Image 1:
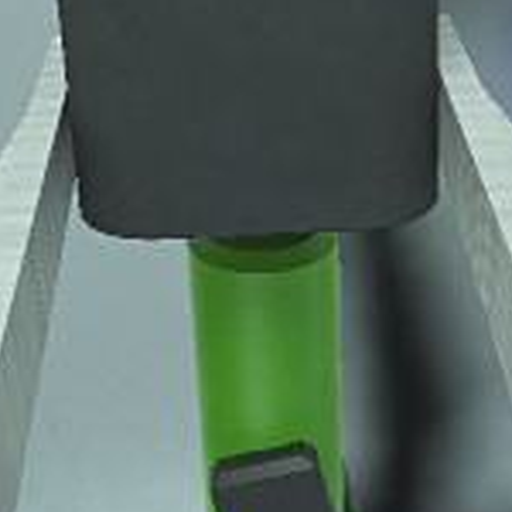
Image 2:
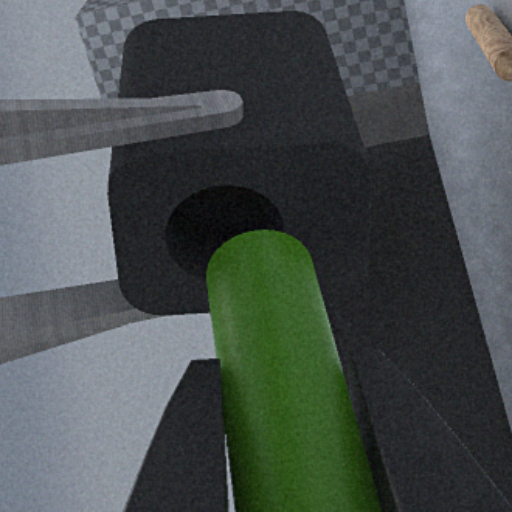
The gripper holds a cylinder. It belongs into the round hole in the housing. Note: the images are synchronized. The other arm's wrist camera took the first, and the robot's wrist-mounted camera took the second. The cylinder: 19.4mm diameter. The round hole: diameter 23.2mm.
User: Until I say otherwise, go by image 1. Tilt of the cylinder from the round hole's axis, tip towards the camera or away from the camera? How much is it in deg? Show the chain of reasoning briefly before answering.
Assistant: Tip at [261, 221]
30 mm back along its center line: [269, 416]
If it were straight, that would be at [271, 423]
The difference has a component of 6.7 px away from the camera
At about 4.24 px/mm, that's 6.7 / 4.24 = 1.6 mm
Its back end leans asin(1.6 / 30) = 3° that way, so its tip points towards the camera
Final answer: towards, 3°
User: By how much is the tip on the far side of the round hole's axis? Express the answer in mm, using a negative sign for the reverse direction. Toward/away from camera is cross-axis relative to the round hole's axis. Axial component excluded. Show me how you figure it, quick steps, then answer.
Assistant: Image 1: tip at [261, 221], round hole at [252, 159]
Image 2: tip at [258, 266], round hole at [225, 235]
Let g be the gap along the axis, d the offset away from image 1's camera, and s the offset to the right in image 1
s ≈ 0.6 mm
In image 1 it looks 7.9 mm out along the axis: 0.93 g - 0.37 d = 7.9
In image 2 it looks 5.6 mm across the axis (right is positive): 1.0 d + 0.01 s = 5.6
Solving: g = 10.7 mm, d = 5.6 mm
Final answer: 5.6
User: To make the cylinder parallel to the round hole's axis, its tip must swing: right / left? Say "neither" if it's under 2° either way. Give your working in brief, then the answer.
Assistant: Tip at [261, 221]
30 mm back along its center line: [269, 416]
If it were straight, that would be at [271, 423]
The difference has a component of 1.8 px left
At about 7.37 px/mm, that's 1.8 / 7.37 = 0.2 mm
Its back end leans asin(0.2 / 30) = 0° that way
Final answer: neither
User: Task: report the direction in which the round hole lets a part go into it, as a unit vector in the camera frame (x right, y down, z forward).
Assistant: [-0.08, -0.94, -0.32]
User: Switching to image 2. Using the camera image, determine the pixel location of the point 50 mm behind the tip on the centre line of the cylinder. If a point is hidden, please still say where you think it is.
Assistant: [304, 498]
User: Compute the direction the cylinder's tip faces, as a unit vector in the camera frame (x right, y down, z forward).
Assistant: [-0.09, -0.48, 0.87]
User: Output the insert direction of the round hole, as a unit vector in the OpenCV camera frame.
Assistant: [-0.04, -0.47, 0.88]
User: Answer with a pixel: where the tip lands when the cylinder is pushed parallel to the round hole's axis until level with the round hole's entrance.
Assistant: [254, 231]
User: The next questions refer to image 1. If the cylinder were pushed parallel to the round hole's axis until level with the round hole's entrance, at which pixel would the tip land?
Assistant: [256, 143]
